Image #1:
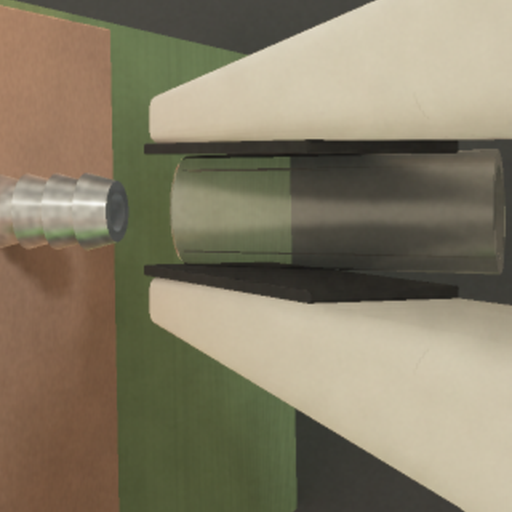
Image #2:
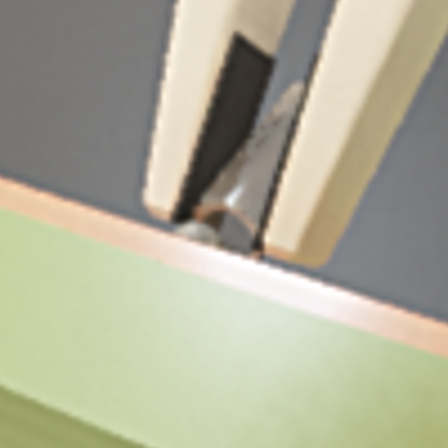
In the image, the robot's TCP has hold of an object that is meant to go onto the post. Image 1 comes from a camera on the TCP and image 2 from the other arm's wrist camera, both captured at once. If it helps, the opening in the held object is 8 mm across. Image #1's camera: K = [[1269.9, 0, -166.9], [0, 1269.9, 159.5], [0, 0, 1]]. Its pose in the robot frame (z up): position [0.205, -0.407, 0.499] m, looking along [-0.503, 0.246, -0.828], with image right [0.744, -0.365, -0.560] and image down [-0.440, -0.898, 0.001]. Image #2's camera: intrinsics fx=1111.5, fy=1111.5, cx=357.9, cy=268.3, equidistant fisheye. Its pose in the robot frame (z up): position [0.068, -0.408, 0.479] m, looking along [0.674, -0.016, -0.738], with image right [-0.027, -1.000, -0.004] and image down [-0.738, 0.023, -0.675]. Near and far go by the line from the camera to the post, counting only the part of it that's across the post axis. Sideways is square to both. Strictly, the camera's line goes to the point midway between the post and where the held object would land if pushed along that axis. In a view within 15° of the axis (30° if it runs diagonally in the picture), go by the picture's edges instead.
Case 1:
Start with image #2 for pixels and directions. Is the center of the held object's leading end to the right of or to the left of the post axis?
Right

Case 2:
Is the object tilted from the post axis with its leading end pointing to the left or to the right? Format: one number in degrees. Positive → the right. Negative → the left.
-1
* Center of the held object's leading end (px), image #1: (186, 210)
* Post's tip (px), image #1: (117, 211)
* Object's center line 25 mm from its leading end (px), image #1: (473, 211)
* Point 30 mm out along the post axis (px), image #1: (460, 212)
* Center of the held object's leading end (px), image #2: (228, 234)
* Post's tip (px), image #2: (204, 240)
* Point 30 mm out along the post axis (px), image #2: (309, 97)
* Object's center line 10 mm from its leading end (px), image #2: (263, 186)
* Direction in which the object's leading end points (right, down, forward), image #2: [-0.40, 0.66, -0.64]
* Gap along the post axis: 5.4 mm
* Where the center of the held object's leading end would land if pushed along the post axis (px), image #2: (207, 263)
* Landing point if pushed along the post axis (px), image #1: (132, 210)

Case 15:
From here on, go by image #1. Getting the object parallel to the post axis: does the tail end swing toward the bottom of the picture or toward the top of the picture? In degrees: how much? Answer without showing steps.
0°

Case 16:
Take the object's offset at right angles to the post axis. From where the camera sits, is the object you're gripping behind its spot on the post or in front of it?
Behind

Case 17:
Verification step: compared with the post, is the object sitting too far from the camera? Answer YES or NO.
YES
